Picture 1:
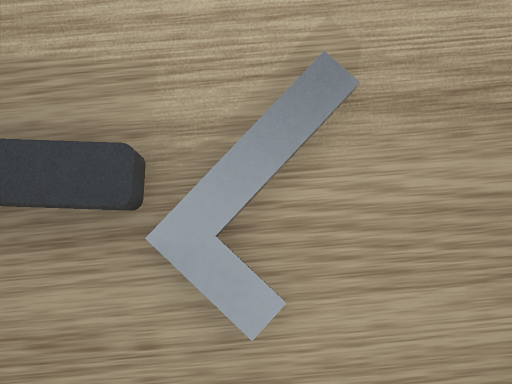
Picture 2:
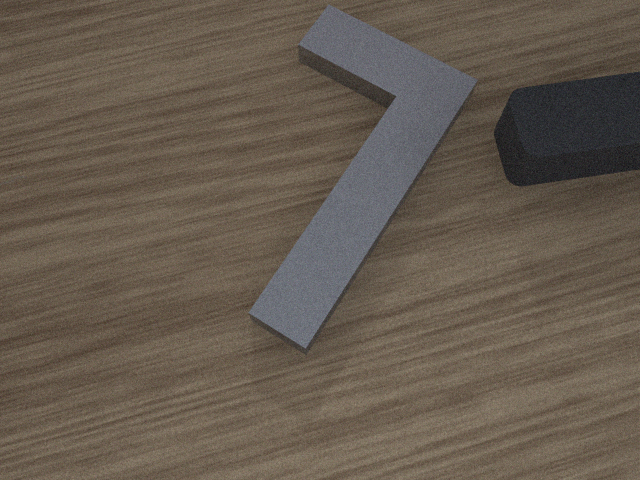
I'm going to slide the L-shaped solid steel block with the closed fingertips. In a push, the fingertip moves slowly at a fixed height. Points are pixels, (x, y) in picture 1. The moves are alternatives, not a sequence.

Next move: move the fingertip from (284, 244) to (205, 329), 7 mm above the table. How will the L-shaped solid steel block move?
It slides, and turns clockwise by about 20° (seen from above).

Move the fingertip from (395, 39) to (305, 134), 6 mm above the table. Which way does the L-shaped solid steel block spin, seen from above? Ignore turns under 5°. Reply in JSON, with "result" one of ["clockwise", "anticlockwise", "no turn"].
{"result": "no turn"}

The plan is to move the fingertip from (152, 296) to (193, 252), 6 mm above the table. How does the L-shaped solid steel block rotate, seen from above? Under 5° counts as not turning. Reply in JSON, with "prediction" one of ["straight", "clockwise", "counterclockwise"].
{"prediction": "straight"}

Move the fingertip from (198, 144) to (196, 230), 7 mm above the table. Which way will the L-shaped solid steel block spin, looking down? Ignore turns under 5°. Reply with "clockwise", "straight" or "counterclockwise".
counterclockwise

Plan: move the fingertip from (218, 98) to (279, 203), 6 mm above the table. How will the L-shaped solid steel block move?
It slides, and turns clockwise by about 15° (seen from above).
